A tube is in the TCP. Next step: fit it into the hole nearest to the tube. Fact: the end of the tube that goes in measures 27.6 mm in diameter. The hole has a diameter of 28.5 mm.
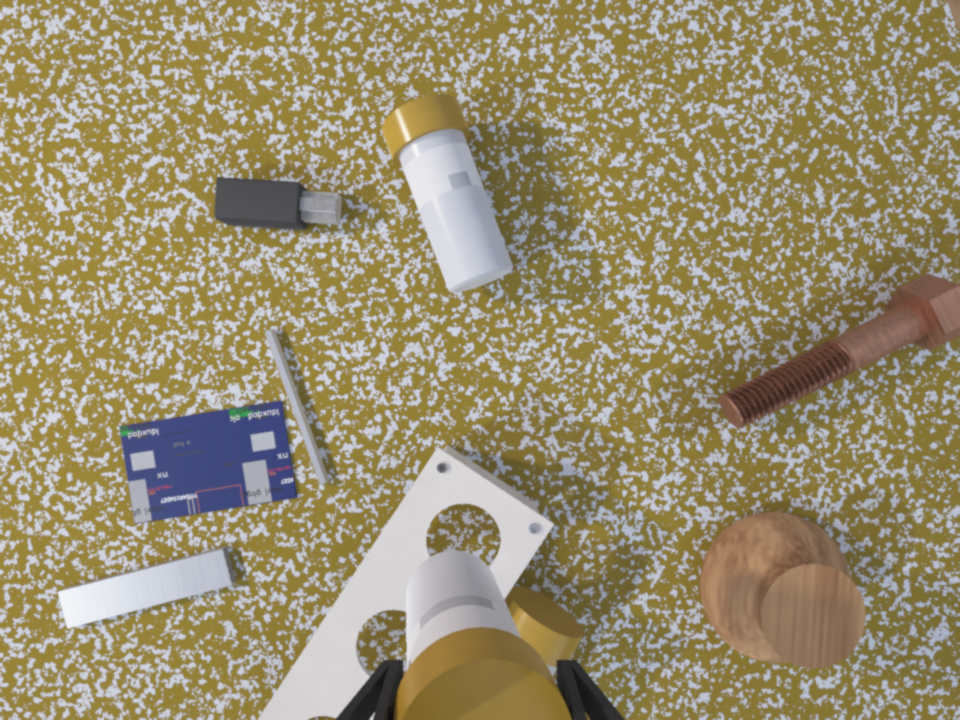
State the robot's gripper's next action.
Swing the tube's rear end 8° left, pivoting on its tip. Shift the tube 2 mm right and 3 mm toward the camera. Then guide it straight in.
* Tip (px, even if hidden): (452, 595)
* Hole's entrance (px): (463, 540)
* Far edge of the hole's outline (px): (459, 578)
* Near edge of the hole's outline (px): (467, 503)
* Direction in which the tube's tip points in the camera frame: [-0.13, 0.00, 0.99]
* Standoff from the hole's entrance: 44 mm
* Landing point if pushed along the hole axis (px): (457, 547)
